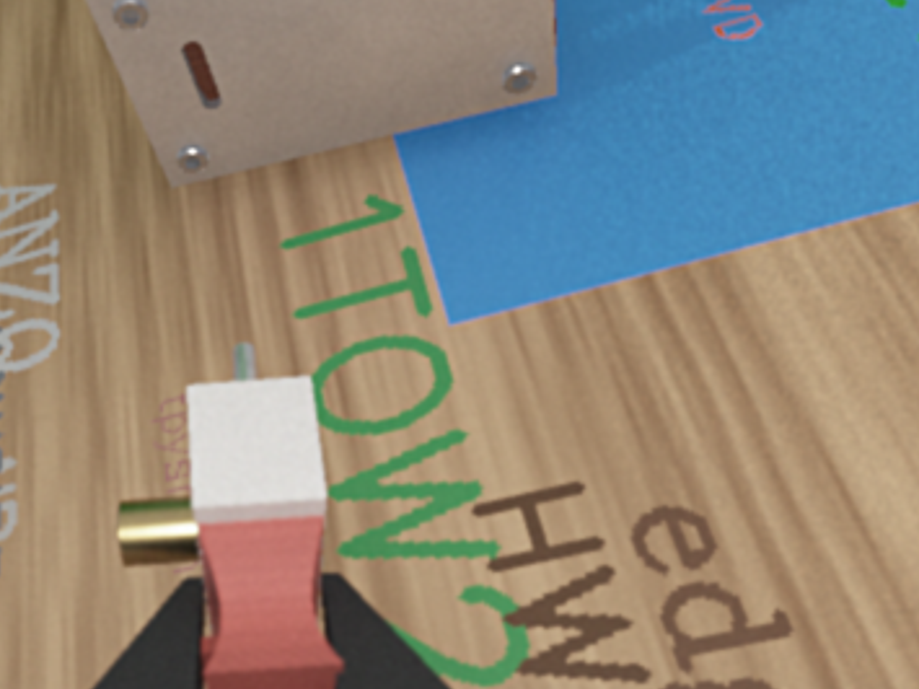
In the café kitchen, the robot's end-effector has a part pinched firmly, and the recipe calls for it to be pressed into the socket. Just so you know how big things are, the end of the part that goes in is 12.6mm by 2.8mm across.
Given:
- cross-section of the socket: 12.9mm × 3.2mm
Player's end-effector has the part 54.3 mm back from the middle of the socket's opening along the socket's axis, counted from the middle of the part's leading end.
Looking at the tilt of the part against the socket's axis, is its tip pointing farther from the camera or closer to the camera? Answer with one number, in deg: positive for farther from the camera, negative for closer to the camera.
+1.2

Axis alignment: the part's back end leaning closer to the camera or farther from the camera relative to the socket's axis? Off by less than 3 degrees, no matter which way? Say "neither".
neither

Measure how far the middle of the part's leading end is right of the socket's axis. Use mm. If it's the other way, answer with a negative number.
+4.6

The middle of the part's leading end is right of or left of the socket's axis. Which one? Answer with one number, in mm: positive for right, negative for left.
+4.6

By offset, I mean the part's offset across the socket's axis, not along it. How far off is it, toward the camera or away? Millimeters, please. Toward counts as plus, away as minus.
-2.3 mm

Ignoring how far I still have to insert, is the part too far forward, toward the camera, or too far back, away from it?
It's too far back.

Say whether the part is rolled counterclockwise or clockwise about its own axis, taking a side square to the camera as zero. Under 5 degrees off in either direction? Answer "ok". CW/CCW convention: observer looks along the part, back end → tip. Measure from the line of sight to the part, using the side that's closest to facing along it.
ok

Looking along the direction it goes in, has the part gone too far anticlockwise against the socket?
No

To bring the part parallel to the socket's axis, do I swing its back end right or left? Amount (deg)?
left, 2.0 degrees

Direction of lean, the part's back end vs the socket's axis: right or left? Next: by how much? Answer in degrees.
right, 2.0 degrees

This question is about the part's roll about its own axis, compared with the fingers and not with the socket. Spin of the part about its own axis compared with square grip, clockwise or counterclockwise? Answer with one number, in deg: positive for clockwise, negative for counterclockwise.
0.0

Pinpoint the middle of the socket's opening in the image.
(202, 76)

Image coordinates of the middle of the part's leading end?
(244, 373)

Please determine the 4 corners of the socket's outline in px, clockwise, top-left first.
(179, 45), (199, 39), (224, 106), (204, 111)

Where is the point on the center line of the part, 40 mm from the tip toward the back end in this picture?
(271, 681)

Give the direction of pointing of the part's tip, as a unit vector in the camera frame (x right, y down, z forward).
[-0.05, -0.82, 0.57]

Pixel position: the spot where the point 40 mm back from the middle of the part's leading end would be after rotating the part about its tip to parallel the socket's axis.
(257, 685)

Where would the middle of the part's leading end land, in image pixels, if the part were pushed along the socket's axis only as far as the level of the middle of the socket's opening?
(232, 88)
